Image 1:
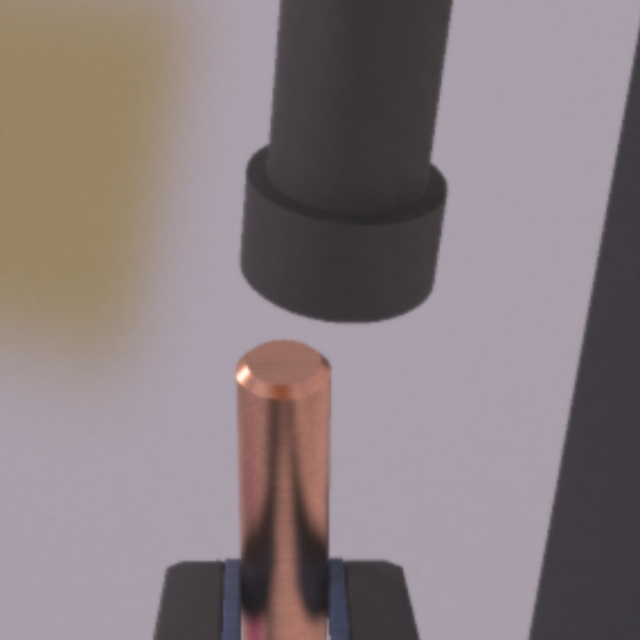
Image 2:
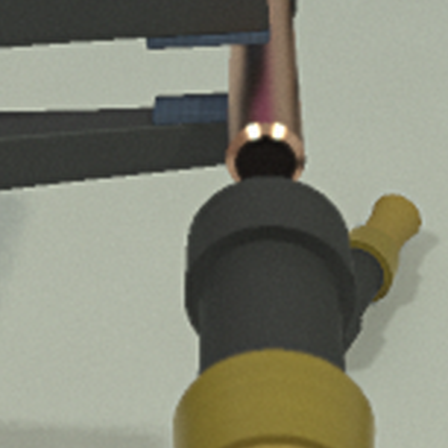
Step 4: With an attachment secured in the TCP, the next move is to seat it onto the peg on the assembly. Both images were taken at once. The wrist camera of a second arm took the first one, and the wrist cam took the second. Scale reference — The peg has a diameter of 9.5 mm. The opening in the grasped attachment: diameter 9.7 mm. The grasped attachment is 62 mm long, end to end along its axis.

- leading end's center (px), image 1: [336, 270]
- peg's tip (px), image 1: [283, 361]
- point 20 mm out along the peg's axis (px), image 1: [282, 180]
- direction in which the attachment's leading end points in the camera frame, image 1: [-0.06, 0.92, 0.39]
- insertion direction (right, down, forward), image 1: [0.02, 0.92, 0.39]
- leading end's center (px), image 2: [268, 245]
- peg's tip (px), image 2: [265, 163]
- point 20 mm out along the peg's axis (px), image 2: [268, 247]
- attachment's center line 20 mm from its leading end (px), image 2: [271, 356]
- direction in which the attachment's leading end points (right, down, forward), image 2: [0.03, -0.42, 0.91]
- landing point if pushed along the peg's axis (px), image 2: [267, 201]
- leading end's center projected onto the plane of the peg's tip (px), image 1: [334, 362]

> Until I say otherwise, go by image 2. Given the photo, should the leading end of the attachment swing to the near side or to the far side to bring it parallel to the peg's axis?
far side

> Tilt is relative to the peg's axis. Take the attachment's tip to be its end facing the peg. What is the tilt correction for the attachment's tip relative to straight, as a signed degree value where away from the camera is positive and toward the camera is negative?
+5°

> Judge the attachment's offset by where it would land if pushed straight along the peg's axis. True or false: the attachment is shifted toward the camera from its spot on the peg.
False

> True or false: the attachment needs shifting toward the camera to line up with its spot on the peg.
True

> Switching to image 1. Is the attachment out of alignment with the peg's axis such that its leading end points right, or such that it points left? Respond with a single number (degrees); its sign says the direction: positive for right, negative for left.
-5
